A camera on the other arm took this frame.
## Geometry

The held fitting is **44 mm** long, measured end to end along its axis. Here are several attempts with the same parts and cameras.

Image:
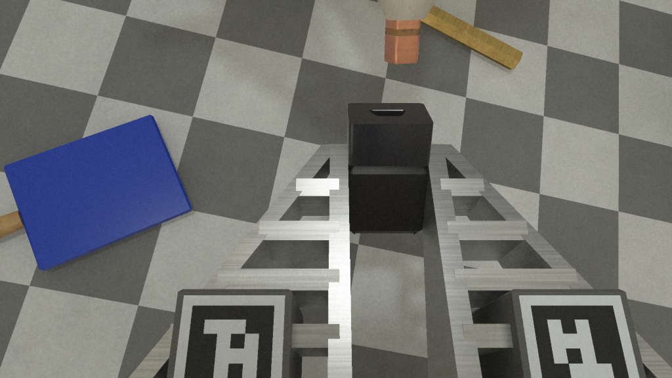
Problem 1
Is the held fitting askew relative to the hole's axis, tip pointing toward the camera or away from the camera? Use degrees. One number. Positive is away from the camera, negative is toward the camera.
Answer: -1

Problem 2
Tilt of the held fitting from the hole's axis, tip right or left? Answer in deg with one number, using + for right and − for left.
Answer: 1

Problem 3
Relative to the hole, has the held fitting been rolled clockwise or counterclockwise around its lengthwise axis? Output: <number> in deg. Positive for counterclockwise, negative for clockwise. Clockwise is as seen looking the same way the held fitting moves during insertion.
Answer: 12

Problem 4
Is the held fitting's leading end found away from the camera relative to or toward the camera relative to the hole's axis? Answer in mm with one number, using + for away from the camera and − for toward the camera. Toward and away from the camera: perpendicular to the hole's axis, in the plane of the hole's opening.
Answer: 0
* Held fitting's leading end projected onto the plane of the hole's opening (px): (399, 113)
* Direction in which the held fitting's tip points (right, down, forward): [0.01, 0.89, 0.45]

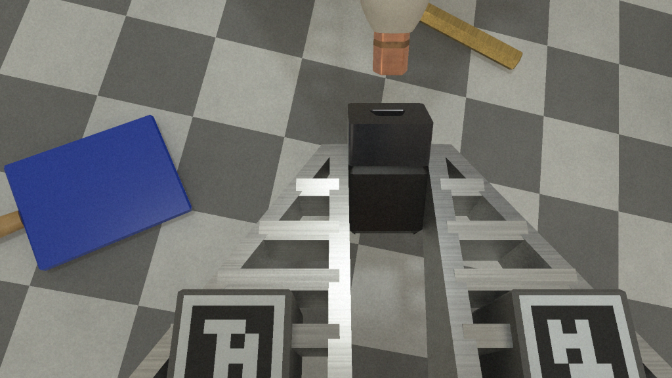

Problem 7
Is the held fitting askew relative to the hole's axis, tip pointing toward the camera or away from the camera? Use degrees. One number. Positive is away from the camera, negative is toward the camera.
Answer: 0

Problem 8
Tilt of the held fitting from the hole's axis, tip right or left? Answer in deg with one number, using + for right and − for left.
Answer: 0

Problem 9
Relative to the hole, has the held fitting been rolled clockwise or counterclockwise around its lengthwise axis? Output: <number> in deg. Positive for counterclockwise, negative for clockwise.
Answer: 0

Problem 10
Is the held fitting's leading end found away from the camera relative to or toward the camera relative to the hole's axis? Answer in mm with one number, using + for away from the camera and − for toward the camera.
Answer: 0
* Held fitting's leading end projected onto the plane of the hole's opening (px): (388, 112)
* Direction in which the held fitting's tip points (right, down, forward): [0.00, 0.88, 0.47]

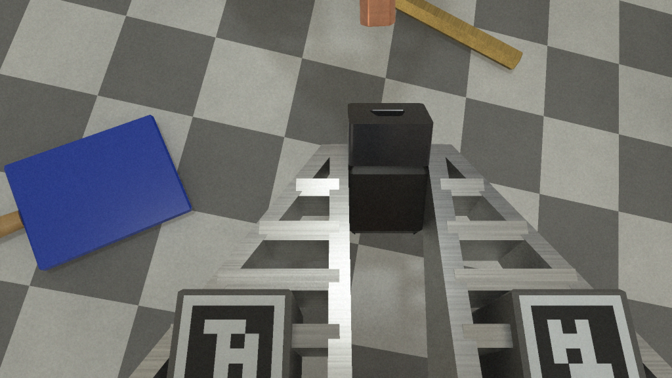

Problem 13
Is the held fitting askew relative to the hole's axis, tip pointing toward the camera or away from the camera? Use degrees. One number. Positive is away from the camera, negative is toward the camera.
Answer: 0

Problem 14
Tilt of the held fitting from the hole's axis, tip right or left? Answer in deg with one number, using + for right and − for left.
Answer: 3

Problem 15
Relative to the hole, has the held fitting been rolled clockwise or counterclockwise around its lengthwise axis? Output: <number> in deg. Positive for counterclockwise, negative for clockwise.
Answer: 0

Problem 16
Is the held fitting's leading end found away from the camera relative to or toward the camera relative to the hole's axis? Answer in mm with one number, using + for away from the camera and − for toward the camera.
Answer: 3
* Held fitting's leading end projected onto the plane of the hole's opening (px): (374, 107)
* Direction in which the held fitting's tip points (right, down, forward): [0.05, 0.88, 0.47]

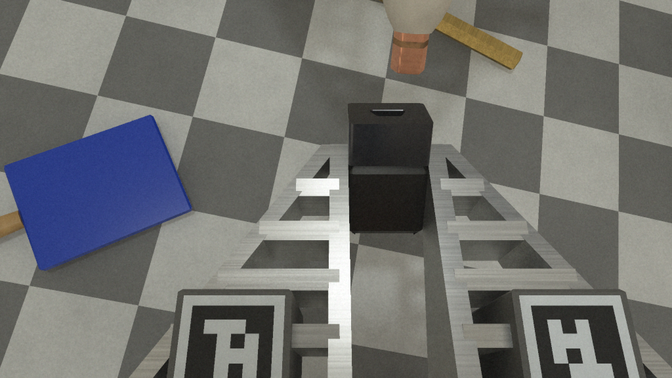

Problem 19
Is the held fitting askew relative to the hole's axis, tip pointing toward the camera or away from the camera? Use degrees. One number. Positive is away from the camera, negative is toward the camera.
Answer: 3

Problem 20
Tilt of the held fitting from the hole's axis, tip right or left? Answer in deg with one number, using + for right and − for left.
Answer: -3

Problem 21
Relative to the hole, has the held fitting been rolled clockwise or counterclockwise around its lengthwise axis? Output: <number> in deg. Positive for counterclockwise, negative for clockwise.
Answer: -3

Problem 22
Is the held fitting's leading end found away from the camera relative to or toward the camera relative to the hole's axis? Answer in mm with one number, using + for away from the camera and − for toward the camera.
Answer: 3
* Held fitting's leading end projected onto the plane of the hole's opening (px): (405, 109)
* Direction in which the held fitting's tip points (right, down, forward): [-0.04, 0.85, 0.52]

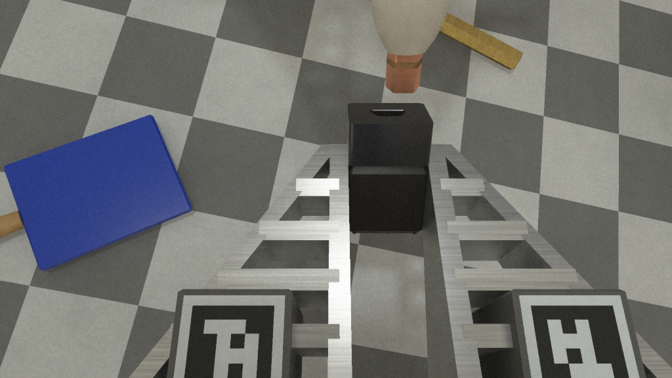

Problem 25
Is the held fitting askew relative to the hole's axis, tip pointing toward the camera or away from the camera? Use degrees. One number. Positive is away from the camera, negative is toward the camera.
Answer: 9

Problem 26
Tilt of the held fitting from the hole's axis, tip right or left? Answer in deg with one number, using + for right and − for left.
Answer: -1

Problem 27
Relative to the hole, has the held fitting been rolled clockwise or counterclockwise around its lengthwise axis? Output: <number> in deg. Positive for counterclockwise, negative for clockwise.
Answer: 0

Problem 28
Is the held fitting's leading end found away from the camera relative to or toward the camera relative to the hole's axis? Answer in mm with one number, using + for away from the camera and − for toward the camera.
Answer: 1
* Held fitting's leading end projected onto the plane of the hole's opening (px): (401, 112)
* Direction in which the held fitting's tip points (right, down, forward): [0.01, 0.80, 0.60]

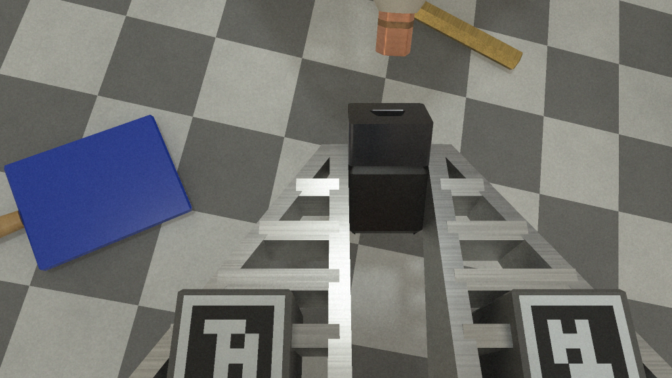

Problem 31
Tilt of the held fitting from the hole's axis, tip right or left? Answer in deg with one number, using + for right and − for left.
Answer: -3

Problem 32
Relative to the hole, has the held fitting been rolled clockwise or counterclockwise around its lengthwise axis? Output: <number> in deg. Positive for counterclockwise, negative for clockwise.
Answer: 0

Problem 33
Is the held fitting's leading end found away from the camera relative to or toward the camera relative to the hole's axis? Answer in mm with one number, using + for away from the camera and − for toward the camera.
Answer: 2
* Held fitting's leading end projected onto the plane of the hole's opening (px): (390, 110)
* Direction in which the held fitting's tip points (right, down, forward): [-0.05, 0.88, 0.47]

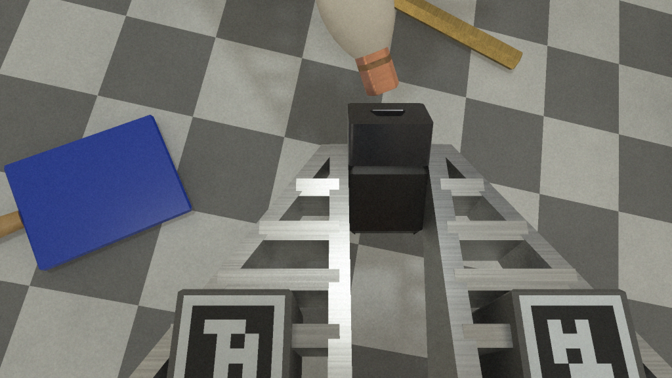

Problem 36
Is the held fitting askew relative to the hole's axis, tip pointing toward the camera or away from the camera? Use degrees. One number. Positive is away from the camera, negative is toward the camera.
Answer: -4

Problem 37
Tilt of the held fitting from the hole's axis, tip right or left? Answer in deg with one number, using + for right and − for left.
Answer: 21

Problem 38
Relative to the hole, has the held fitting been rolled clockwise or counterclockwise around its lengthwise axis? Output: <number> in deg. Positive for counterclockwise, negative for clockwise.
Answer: 8

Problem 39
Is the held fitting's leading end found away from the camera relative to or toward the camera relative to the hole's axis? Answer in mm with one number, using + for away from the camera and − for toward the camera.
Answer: -1
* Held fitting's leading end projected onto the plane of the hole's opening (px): (383, 114)
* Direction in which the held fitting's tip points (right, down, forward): [0.34, 0.87, 0.35]

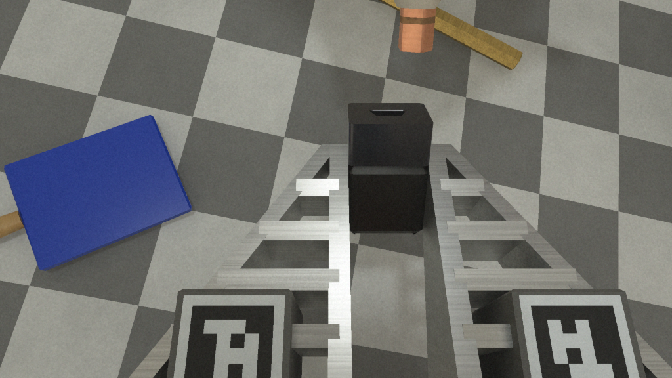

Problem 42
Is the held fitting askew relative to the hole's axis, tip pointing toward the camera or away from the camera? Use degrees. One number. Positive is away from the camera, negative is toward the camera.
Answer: -1

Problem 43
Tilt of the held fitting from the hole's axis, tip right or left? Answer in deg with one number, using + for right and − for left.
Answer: 0

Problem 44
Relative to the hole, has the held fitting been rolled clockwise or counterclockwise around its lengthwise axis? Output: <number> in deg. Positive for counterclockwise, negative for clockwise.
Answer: -24

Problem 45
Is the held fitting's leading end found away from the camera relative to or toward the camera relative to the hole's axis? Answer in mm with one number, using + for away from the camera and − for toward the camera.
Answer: 2
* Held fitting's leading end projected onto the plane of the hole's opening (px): (408, 110)
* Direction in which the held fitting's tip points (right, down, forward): [0.00, 0.89, 0.45]
